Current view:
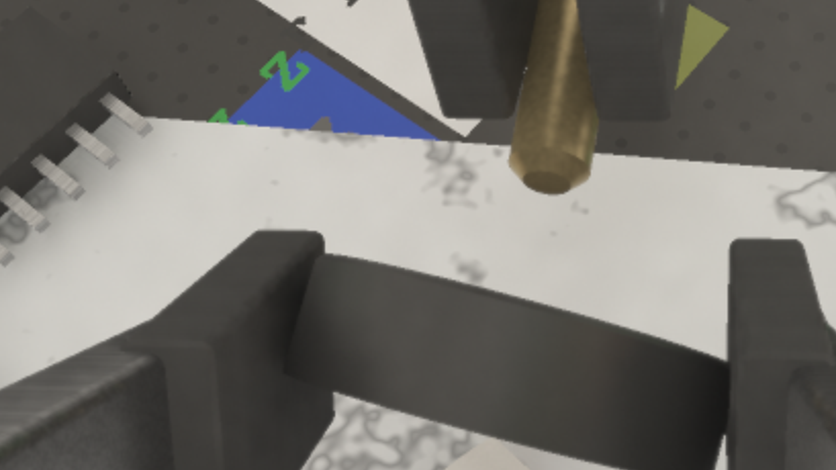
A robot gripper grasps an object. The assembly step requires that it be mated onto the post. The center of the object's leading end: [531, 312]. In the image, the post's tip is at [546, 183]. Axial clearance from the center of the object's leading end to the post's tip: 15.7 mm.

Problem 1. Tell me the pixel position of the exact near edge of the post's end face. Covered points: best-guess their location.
[548, 171]
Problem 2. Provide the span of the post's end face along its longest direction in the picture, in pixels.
49
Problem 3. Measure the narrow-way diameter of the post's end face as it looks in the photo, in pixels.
23
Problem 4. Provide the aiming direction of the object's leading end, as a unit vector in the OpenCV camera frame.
[0.26, -0.96, 0.11]
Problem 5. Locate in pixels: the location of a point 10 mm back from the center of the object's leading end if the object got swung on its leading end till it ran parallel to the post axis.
[517, 395]
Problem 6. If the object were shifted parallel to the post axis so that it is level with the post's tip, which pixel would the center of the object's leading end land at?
[552, 190]
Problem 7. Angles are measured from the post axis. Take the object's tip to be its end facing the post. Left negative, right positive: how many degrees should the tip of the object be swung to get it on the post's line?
-6°
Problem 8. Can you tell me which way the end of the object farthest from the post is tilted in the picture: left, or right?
Left
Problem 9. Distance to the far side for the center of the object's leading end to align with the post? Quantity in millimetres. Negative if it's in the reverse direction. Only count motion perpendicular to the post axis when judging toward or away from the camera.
-1.6
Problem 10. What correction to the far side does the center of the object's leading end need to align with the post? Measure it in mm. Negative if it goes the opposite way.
-1.6
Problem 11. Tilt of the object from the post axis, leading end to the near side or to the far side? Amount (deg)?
19° to the near side
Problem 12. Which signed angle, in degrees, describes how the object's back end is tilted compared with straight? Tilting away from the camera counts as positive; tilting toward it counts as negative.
+19°
